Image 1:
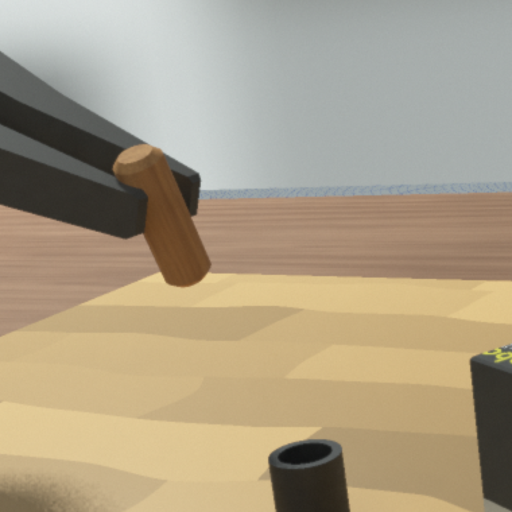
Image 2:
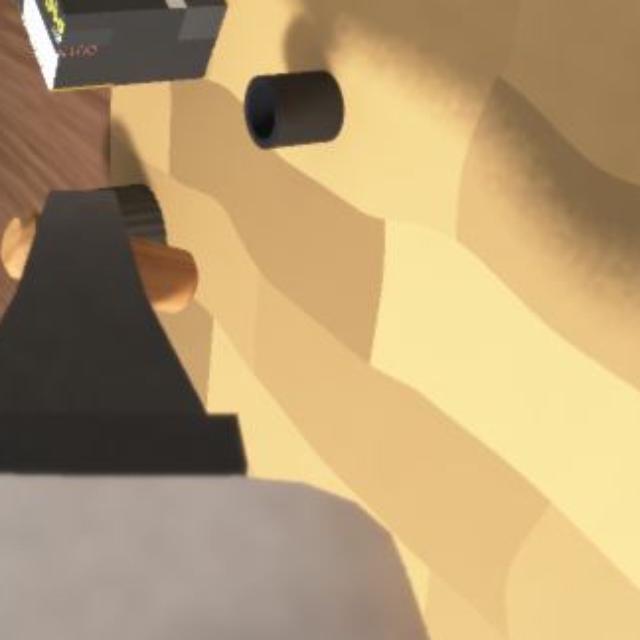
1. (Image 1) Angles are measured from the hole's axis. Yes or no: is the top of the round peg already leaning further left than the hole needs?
yes
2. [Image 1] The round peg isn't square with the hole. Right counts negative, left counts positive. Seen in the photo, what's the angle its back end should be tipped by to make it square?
-12°
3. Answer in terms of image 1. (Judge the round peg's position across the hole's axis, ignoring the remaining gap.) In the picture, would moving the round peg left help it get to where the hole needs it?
No
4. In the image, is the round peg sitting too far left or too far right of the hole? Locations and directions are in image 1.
Left
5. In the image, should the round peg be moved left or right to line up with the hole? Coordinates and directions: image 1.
Right
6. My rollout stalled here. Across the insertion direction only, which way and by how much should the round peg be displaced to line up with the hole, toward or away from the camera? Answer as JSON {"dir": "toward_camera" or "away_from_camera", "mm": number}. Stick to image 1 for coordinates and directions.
{"dir": "toward_camera", "mm": 38.8}
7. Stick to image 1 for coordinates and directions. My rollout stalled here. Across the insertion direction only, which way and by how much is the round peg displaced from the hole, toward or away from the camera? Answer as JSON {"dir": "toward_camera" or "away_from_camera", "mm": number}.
{"dir": "away_from_camera", "mm": 38.8}
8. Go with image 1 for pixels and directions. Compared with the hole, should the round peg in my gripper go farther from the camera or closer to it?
It should go closer to the camera.
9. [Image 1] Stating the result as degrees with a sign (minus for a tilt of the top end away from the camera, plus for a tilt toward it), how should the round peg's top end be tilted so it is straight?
-18°
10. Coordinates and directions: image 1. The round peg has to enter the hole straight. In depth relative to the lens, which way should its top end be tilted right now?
Away from the lens
